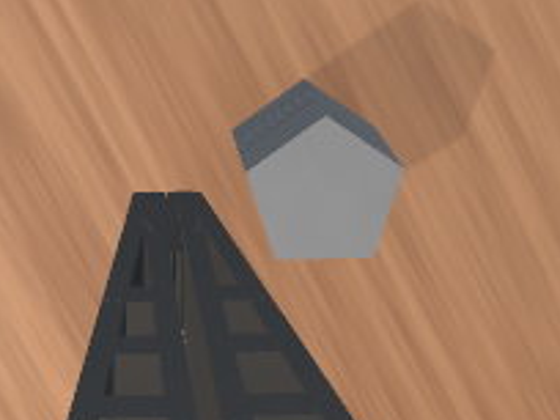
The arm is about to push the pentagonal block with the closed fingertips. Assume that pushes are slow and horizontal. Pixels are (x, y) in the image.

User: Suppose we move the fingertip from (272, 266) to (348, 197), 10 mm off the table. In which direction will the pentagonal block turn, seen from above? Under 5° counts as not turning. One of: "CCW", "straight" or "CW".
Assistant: CCW
